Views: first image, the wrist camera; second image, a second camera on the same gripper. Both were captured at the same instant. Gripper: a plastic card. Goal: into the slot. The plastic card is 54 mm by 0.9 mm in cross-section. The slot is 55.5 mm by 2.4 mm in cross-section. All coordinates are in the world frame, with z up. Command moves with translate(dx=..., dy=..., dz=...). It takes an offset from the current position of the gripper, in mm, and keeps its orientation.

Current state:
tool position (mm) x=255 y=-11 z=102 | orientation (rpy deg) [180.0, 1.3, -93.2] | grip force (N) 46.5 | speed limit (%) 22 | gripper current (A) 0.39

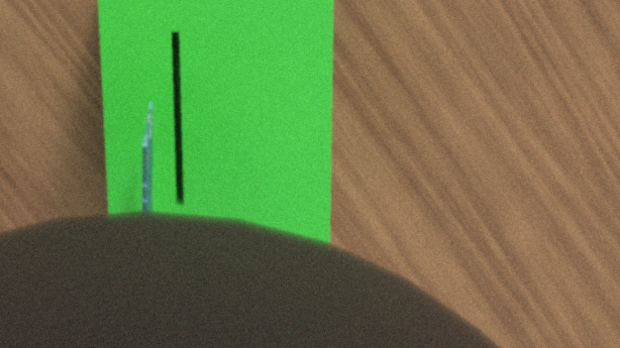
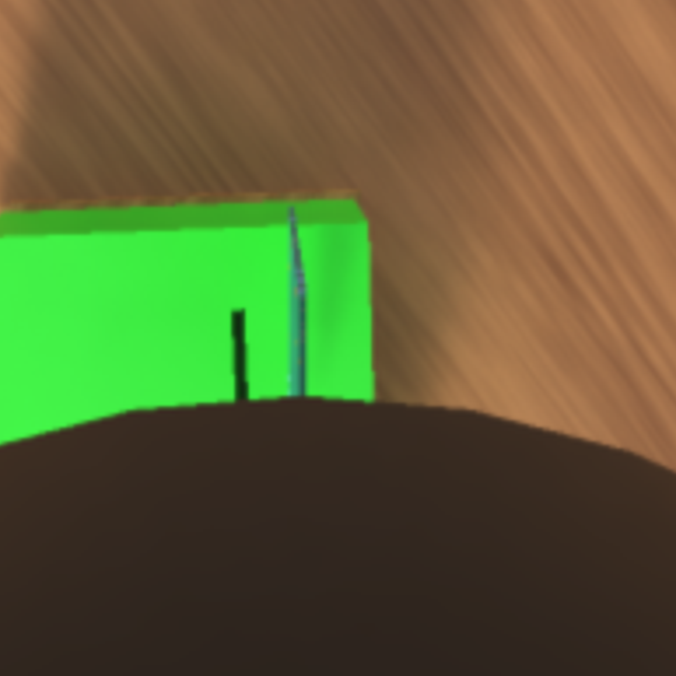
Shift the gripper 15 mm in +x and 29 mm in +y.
translate(dx=15, dy=29, dz=0)
